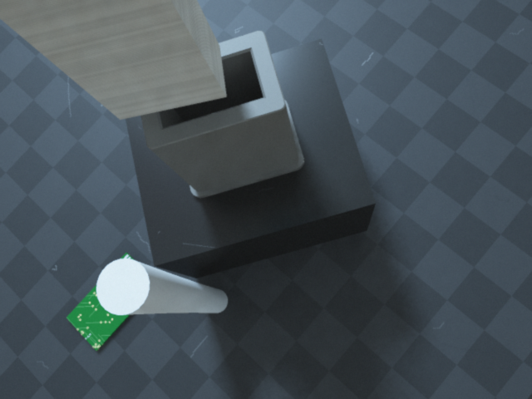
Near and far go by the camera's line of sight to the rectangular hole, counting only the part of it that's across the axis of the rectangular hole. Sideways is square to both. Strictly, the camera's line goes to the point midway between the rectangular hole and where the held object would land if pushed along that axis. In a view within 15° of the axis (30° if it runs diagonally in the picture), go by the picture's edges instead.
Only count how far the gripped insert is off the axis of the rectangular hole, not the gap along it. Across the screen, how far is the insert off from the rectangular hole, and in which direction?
9 mm to the left
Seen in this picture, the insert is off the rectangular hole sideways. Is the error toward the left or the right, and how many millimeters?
Toward the left, 9 mm
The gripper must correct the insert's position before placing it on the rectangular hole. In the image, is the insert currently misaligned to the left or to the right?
To the left
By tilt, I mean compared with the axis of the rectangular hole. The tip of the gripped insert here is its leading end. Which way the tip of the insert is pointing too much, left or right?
It points too much to the right.
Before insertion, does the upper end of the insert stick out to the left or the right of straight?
left
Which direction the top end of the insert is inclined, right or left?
It is inclined to the left.
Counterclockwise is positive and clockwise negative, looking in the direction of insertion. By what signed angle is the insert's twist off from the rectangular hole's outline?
-6°
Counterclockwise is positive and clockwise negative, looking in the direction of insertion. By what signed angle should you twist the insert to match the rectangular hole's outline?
+6°
